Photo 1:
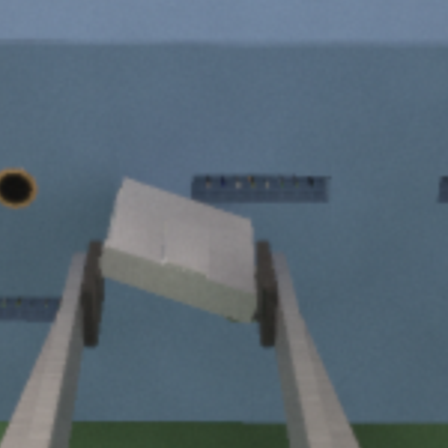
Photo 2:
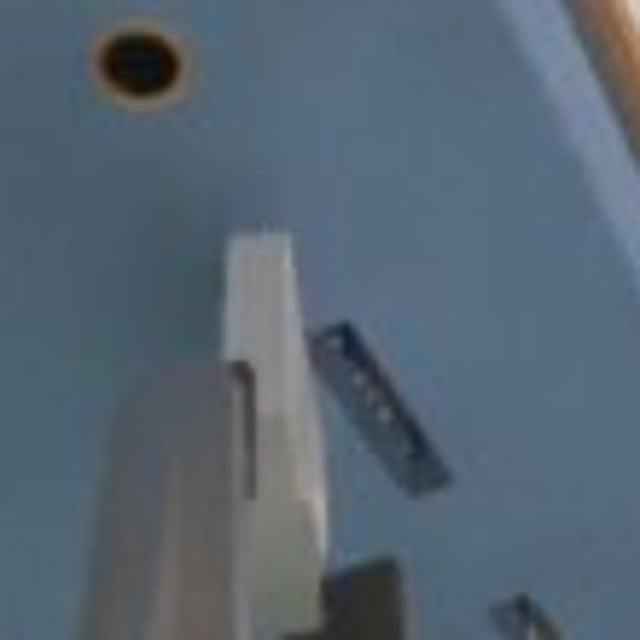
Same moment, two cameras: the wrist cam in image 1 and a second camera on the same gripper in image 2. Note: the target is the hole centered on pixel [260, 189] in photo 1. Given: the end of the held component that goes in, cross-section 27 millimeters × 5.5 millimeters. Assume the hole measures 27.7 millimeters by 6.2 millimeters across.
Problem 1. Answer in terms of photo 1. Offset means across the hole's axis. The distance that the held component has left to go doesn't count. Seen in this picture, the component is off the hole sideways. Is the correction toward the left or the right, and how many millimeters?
Toward the right, 15.8 mm
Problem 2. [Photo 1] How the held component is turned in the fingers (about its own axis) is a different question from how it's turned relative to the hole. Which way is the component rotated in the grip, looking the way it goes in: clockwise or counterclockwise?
clockwise
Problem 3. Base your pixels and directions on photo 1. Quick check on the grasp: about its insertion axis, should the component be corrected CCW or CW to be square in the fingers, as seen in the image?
CCW
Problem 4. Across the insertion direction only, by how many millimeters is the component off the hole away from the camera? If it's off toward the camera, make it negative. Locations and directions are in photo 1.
+2.8 mm
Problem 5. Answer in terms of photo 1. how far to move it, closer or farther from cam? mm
closer, 2.8 mm
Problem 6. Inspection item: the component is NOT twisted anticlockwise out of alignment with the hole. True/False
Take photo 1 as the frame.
True
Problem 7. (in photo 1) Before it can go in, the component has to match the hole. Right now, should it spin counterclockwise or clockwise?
counterclockwise
